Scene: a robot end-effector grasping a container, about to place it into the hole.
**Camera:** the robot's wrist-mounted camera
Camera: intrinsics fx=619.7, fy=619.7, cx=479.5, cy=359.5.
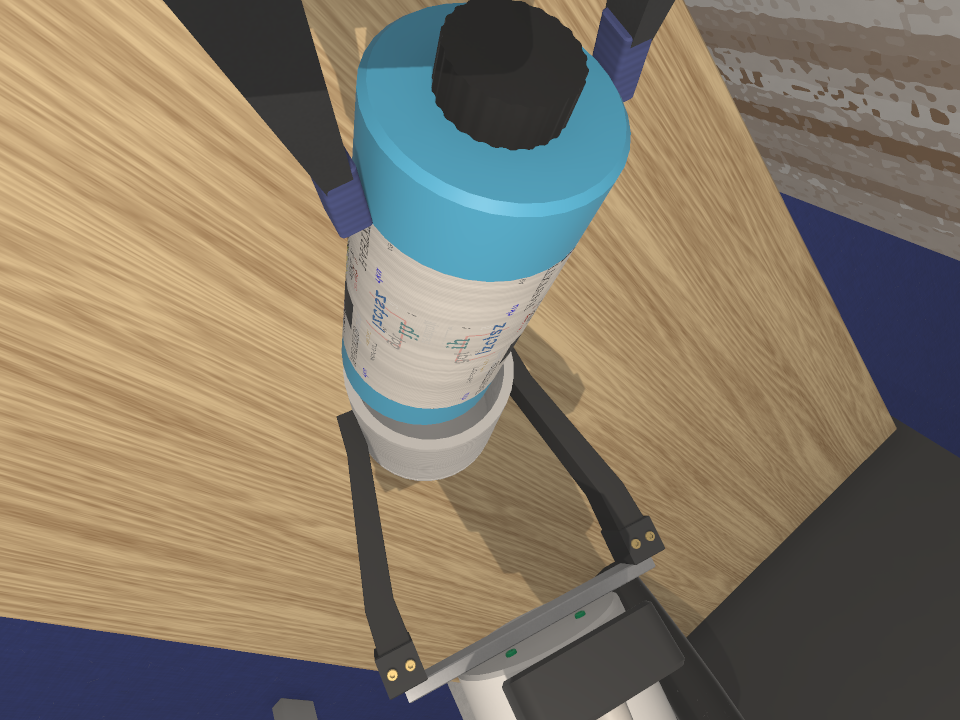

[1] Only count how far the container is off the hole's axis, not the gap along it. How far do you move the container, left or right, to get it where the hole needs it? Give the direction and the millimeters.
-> 4.7 mm right
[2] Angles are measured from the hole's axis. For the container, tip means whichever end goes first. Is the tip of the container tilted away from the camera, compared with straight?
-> No
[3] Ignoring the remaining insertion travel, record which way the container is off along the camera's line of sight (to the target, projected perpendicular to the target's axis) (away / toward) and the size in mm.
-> Away, 0.8 mm
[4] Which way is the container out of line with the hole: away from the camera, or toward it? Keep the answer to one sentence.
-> It is out of line away from the camera.
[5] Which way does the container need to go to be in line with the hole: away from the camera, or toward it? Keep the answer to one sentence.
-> It needs to go toward the camera.
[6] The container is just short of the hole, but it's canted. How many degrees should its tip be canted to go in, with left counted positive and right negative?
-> -7°
